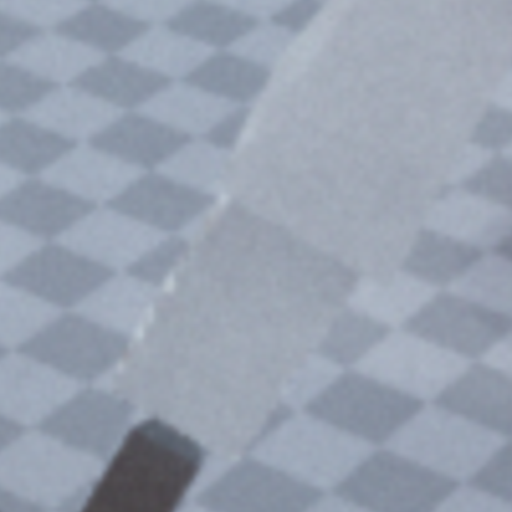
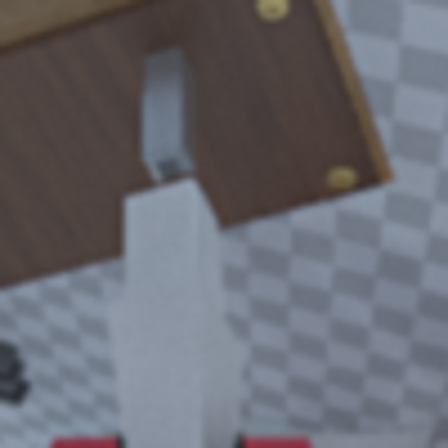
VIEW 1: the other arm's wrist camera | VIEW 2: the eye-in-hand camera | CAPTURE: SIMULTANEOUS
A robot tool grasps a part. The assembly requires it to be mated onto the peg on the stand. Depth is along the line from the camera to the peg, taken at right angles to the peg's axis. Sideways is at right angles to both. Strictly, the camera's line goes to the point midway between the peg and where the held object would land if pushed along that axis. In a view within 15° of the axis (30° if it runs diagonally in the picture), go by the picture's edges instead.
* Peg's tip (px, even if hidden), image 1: [184, 413]
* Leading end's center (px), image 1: [190, 386]
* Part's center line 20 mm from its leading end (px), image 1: [329, 175]
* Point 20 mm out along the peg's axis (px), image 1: [316, 201]
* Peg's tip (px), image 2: [168, 168]
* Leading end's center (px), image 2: [172, 211]
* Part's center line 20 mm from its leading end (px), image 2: [176, 327]
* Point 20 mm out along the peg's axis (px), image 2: [167, 277]
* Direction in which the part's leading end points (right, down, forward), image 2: [-0.03, -0.73, 0.68]
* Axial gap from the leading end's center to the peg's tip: 5 mm
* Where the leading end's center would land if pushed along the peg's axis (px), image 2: [172, 187]
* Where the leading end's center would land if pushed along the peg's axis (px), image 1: [160, 435]
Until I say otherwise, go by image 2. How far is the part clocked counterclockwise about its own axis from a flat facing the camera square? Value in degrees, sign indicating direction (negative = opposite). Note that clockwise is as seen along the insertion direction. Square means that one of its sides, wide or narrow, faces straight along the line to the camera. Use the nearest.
20
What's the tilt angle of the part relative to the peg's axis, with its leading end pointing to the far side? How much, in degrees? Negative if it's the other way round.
-1
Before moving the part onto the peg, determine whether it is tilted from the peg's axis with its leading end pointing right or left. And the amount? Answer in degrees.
2 deg left
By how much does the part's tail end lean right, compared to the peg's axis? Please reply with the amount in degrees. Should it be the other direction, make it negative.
2
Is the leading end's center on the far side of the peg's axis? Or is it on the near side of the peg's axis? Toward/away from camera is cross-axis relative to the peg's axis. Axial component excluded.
Far side
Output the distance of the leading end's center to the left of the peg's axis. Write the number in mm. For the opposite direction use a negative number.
0
